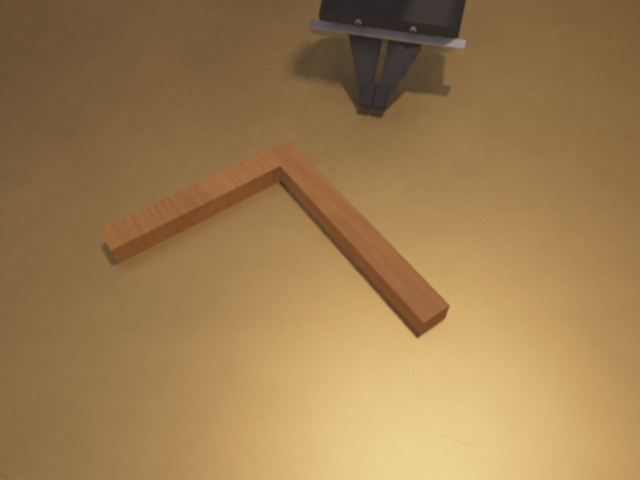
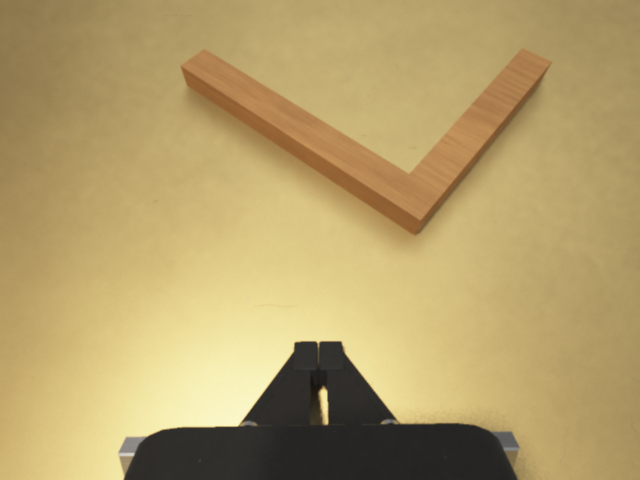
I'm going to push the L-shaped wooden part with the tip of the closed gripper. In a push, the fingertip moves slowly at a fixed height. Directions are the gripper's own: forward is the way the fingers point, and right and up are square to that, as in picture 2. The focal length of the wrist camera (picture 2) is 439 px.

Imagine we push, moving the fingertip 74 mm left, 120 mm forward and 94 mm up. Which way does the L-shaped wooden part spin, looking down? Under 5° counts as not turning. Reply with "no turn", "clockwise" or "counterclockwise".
no turn

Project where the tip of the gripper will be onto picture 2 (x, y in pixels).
(171, 56)

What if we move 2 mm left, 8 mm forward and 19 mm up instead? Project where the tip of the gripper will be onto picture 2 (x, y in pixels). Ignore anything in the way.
(313, 289)

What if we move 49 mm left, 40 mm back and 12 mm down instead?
(145, 475)
